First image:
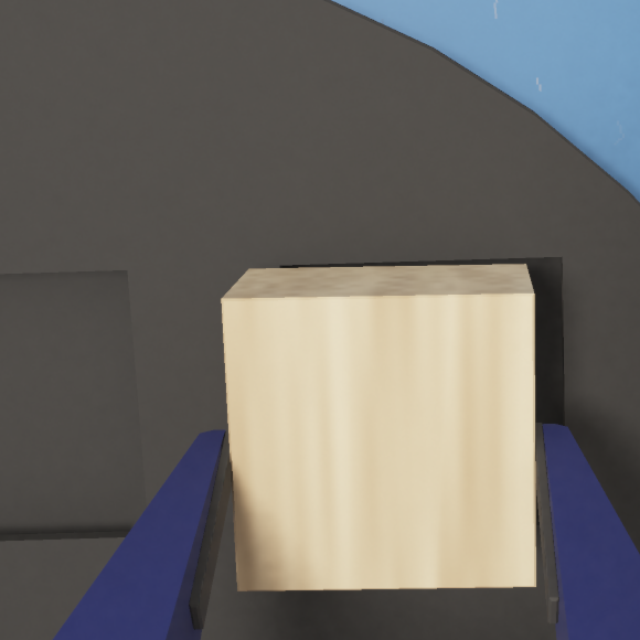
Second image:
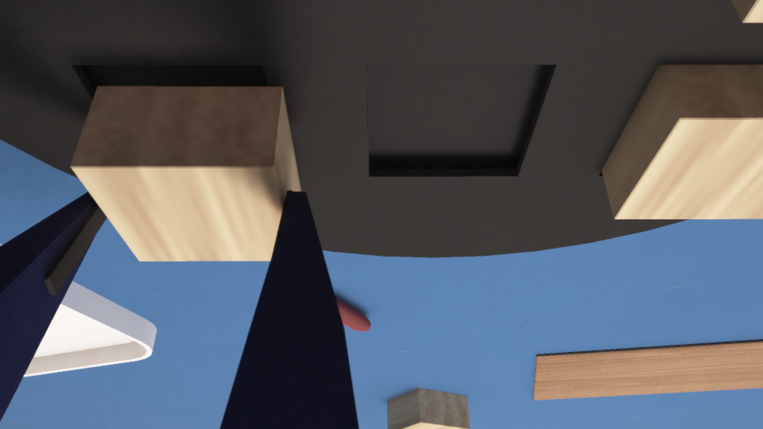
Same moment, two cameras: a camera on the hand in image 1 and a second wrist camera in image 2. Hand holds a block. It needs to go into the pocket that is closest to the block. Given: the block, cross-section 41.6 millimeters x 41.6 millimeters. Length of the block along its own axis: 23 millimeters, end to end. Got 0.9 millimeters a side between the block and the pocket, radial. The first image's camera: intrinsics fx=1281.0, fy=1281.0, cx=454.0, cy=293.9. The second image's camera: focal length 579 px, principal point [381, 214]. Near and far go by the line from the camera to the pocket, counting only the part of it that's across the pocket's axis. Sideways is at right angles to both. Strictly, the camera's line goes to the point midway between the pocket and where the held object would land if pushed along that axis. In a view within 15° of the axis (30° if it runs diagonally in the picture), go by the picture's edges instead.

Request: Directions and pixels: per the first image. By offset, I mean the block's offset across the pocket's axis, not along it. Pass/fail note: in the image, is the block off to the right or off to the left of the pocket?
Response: Off to the left
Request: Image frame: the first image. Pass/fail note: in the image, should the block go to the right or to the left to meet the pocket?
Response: To the right
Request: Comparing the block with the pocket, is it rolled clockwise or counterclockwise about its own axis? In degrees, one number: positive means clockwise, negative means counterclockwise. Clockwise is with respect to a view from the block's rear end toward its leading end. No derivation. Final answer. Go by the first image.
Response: 1
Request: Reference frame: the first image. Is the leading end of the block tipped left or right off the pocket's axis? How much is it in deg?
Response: 0°
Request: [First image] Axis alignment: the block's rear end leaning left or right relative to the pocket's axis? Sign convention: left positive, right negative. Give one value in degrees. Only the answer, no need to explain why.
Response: 0
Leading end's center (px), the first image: [391, 399]
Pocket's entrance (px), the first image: [426, 397]
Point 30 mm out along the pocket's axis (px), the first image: [421, 458]
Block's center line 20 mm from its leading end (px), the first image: [383, 439]
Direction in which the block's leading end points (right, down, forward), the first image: [0.01, -0.20, 0.98]
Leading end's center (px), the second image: [211, 143]
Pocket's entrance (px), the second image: [193, 127]
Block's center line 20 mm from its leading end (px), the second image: [199, 209]
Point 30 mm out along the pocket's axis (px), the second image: [171, 227]
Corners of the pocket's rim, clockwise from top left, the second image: [71, 65], [262, 65], [288, 176], [139, 177]
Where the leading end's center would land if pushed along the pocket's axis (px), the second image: [214, 130]
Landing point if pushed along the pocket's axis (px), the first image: [392, 391]
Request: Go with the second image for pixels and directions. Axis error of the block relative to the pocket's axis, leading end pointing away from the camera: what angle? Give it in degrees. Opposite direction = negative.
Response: 0
